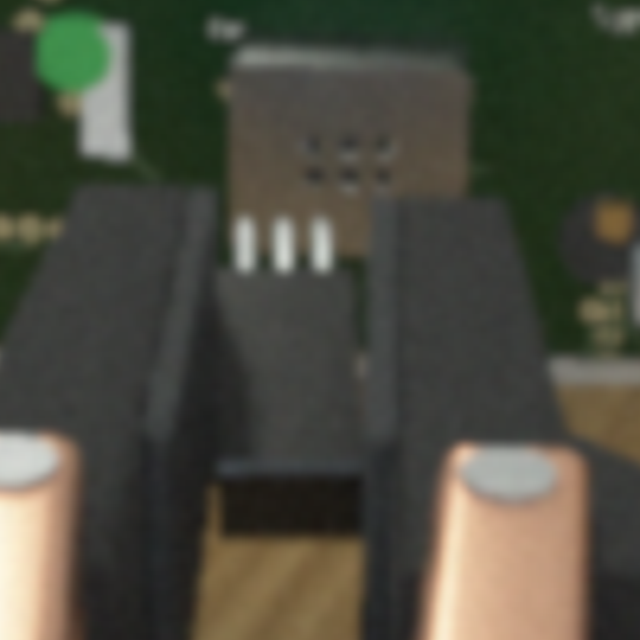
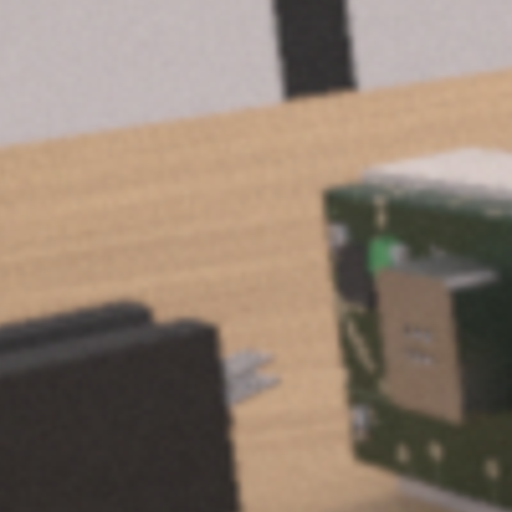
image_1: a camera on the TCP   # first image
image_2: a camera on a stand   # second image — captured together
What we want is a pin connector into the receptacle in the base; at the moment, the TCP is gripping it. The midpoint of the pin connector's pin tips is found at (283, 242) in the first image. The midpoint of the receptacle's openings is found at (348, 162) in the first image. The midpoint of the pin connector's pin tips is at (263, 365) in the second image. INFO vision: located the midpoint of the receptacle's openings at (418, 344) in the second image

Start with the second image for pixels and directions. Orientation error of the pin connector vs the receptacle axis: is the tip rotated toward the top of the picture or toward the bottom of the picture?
up
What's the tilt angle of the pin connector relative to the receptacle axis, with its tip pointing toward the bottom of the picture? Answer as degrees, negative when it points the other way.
-12
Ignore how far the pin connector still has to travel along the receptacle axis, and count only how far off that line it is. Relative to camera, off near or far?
Far
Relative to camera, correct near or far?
Near
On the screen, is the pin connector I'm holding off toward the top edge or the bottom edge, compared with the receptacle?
top
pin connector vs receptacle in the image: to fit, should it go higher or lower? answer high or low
low
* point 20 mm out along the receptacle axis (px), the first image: (343, 274)
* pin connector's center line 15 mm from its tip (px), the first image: (287, 383)
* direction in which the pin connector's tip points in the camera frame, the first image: [-0.12, -0.63, 0.76]
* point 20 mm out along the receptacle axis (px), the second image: (244, 381)
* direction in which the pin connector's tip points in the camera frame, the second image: [0.87, -0.44, 0.23]
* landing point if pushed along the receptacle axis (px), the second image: (400, 336)
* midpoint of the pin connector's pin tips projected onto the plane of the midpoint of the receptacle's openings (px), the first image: (292, 155)
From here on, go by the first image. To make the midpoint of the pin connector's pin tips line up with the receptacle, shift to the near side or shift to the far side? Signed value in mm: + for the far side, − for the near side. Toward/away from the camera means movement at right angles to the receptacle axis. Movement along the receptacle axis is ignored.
+0.2
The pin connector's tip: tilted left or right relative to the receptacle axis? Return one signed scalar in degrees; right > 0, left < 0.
-4
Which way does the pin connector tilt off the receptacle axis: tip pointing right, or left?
left
